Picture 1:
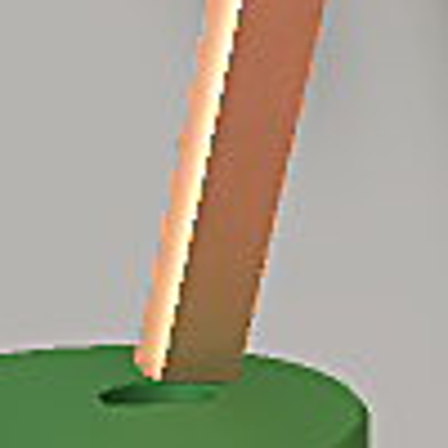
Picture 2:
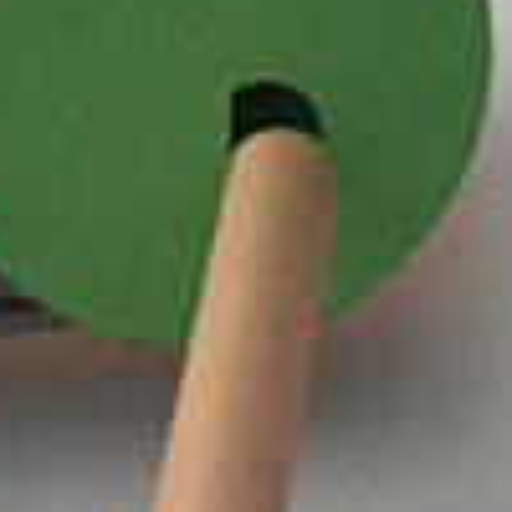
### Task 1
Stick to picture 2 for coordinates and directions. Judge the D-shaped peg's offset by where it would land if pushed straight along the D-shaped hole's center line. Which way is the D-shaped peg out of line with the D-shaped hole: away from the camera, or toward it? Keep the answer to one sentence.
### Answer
It is out of line away from the camera.
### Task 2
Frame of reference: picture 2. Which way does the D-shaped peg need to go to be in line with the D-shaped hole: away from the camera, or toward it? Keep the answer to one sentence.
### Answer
It needs to go toward the camera.
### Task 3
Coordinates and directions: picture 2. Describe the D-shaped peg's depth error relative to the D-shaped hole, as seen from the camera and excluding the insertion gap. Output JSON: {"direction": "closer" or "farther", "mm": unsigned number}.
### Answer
{"direction": "farther", "mm": 2.8}
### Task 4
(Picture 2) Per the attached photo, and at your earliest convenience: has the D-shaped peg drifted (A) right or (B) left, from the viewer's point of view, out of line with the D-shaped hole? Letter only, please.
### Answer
A
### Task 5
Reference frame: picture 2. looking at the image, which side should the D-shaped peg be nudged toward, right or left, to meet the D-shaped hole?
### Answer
left
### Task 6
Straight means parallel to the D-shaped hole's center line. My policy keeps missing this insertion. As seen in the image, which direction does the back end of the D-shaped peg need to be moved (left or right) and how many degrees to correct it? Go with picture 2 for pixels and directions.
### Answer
Right, 12.3 degrees
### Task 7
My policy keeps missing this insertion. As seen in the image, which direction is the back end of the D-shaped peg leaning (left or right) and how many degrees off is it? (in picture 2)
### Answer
Left, 12.3 degrees
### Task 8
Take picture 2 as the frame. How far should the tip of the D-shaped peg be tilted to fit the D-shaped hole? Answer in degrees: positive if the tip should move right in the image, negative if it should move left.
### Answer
-12.3°
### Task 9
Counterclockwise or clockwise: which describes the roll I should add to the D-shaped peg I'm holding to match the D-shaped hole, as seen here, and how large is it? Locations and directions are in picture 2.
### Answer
Clockwise, 25.0°.
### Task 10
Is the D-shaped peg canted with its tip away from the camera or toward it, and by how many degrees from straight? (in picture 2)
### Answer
Tip toward the camera, 10.9°
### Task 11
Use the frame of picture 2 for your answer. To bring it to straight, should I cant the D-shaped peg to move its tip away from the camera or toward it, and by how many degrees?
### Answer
Tip away from the camera, 10.9°
